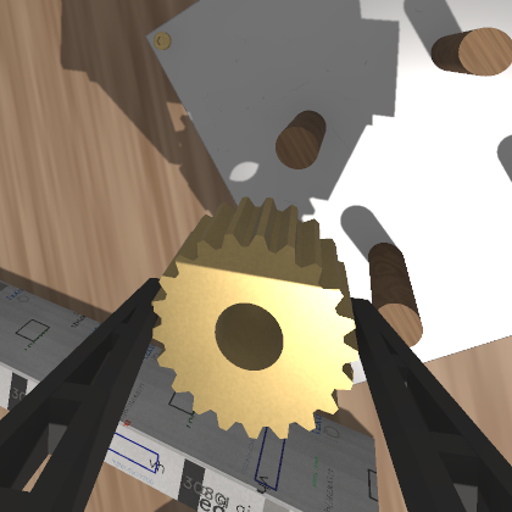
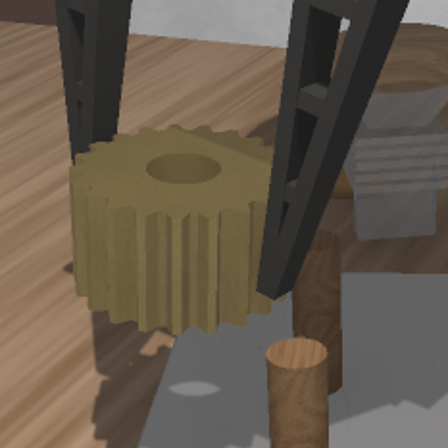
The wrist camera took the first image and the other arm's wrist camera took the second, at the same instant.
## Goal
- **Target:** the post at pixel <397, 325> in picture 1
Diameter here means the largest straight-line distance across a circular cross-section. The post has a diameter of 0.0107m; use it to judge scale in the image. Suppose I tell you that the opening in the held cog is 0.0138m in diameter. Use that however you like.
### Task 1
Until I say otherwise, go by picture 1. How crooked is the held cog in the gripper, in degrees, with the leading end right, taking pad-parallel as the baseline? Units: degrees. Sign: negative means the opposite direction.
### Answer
6

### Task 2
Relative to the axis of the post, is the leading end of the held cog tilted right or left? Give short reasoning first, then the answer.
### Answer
Leading end at (260, 278)
20 mm back along its center line: (250, 327)
If it were straight, that would be at (242, 325)
The difference has a component of 8.8 px right
At about 4.89 px/mm, that's 8.8 / 4.89 = 1.8 mm
Its tail end leans asin(1.8 / 20) = 5° that way, so its leading end points left
Answer: left

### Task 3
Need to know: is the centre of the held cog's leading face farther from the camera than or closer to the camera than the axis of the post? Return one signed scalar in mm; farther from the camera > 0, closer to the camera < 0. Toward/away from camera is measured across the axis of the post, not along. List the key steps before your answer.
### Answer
Picture 1: leading end at (260, 278), post at (397, 325)
Picture 2: leading end at (183, 276), post at (296, 353)
Let g be the gap along the axis, d the offset away from picture 1's camera, and s the offset to the right in picture 1
s ≈ -32.6 mm
In picture 1 it looks -9.8 mm out along the axis: 0.51 g + 0.83 d + 0.22 s = -9.8
In picture 2 it looks 15.3 mm out along the axis: 0.86 g - 0.38 d - 0.33 s = 15.3
Solving: g = 3.1 mm, d = -5.0 mm
Answer: -5.0

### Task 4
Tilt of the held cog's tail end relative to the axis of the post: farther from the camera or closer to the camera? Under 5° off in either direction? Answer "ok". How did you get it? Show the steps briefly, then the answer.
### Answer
If it were straight, the held cog would be seen about 29° from end-on
It's seen about 28° from end-on
Its tail end leans 29 - 28 = 1° closer to the camera, so its leading end points farther from the camera
Answer: ok
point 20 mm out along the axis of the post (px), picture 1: (408, 387)
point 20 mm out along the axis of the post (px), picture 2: (293, 249)
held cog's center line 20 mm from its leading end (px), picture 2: (183, 183)
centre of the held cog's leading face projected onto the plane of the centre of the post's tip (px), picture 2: (184, 291)
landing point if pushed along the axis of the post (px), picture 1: (263, 272)
